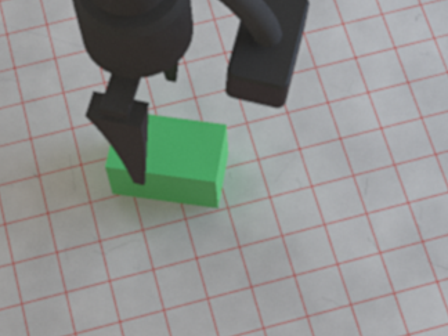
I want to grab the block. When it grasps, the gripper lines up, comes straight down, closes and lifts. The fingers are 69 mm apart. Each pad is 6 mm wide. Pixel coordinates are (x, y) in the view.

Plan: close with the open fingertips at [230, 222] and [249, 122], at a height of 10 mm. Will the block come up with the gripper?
No.
